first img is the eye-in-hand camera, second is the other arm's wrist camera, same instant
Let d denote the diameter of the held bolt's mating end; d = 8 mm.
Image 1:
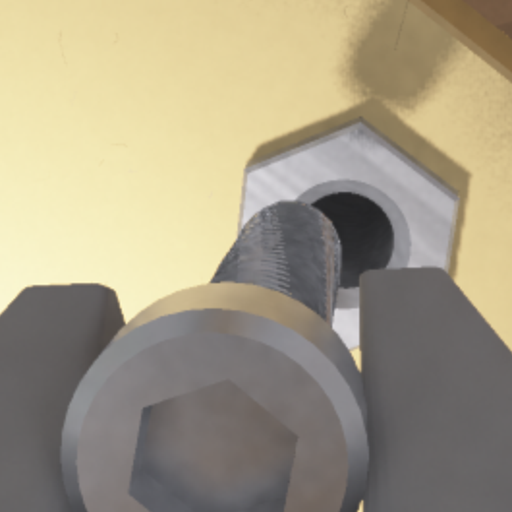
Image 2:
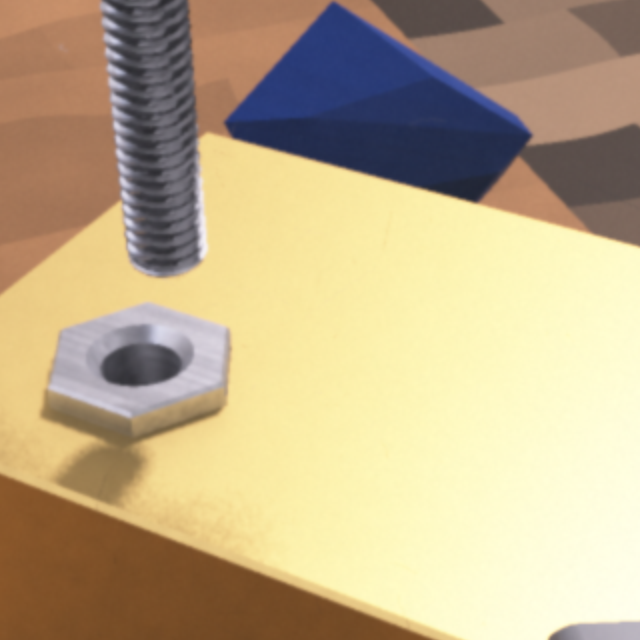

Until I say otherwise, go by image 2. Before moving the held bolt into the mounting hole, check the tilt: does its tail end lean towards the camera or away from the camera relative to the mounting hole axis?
Towards
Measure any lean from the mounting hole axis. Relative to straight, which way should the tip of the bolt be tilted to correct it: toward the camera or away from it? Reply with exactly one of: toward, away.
toward
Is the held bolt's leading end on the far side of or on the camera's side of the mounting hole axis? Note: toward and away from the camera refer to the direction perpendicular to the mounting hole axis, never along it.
Camera's side
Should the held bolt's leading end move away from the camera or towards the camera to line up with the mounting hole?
Away
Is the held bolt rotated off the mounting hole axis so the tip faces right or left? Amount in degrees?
0°
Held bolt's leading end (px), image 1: (290, 252)
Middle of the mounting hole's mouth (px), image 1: (344, 245)
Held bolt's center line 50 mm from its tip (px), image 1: (216, 454)
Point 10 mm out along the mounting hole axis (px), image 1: (340, 279)
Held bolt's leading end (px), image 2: (167, 255)
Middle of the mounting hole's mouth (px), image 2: (139, 354)
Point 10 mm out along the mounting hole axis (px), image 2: (131, 271)
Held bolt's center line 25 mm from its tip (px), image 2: (146, 26)
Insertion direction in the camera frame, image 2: [0.06, 0.73, 0.68]
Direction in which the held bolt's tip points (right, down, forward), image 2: [0.06, 0.65, 0.76]
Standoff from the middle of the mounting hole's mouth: 0.013 m
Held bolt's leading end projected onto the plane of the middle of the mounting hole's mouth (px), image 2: (176, 369)
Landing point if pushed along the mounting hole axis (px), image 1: (300, 208)
